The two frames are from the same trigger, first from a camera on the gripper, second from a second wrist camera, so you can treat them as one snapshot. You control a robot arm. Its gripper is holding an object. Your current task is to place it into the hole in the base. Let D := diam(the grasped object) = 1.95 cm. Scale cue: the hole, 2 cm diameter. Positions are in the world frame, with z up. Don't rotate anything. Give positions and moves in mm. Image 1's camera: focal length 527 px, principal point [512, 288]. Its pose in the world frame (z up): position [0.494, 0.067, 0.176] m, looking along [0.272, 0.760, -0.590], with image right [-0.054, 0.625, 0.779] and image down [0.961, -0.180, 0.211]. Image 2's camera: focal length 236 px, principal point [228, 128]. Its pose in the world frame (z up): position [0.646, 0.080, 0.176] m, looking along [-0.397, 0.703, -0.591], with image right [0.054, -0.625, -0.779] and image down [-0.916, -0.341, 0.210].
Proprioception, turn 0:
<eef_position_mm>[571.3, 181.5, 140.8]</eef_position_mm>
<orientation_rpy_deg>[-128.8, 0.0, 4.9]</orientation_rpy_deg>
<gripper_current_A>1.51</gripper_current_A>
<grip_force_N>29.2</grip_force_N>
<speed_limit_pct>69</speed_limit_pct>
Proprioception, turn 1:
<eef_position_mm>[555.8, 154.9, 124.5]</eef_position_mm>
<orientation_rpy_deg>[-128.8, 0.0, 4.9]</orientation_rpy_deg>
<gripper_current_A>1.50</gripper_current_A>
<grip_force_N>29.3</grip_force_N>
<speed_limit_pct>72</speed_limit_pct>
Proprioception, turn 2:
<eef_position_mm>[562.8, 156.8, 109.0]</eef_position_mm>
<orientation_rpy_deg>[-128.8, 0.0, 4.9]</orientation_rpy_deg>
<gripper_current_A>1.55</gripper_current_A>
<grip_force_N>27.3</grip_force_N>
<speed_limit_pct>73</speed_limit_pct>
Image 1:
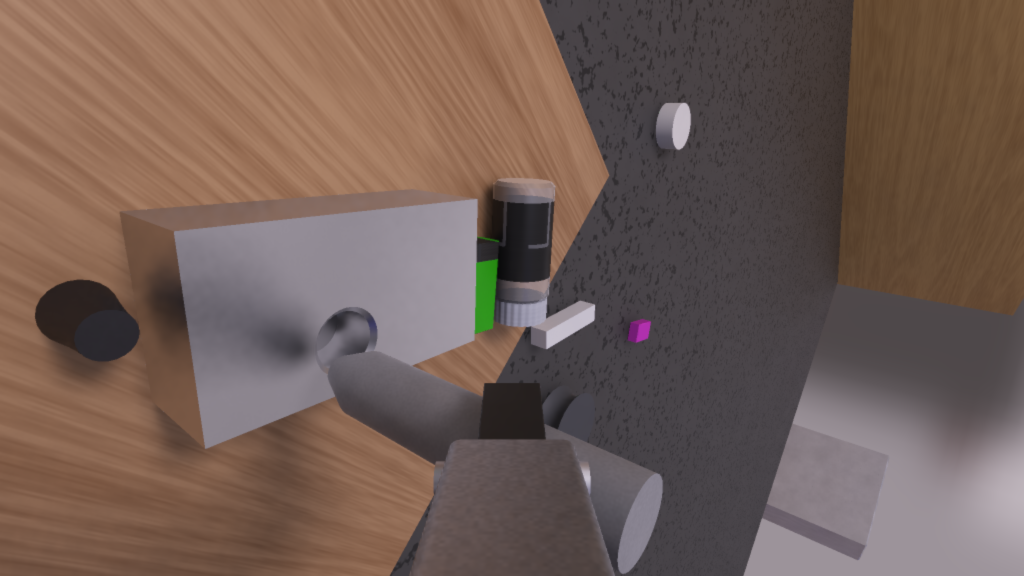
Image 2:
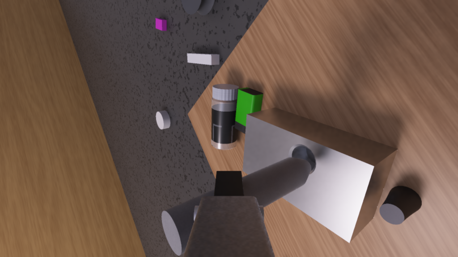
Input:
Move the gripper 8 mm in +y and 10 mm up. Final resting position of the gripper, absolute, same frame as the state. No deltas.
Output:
[562.8, 164.8, 119.0]
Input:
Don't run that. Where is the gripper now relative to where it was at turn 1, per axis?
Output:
[7.0, 1.9, -15.5]
